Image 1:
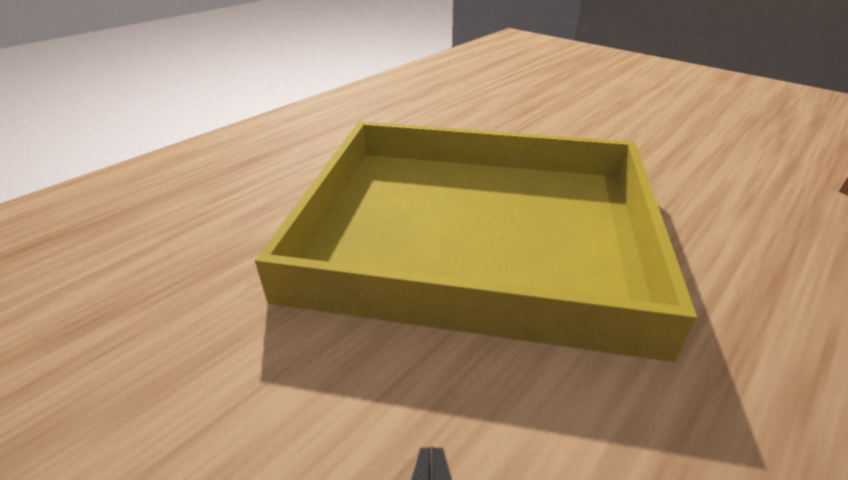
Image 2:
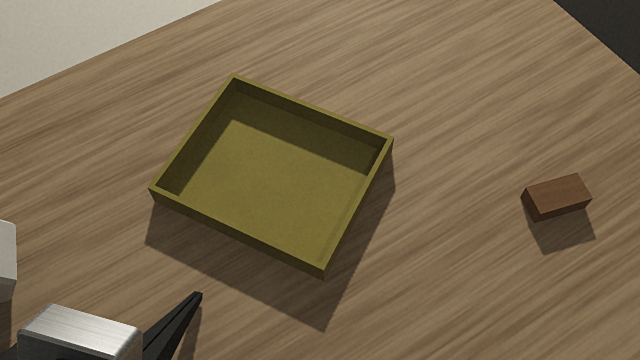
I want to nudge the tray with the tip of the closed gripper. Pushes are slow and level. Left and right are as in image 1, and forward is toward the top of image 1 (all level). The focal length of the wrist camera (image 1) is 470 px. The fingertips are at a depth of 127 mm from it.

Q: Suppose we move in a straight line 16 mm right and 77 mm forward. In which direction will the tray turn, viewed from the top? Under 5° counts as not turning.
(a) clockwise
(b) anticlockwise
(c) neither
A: c

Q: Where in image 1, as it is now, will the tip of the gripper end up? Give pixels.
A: (468, 267)

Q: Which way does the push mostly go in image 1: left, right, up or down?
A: up
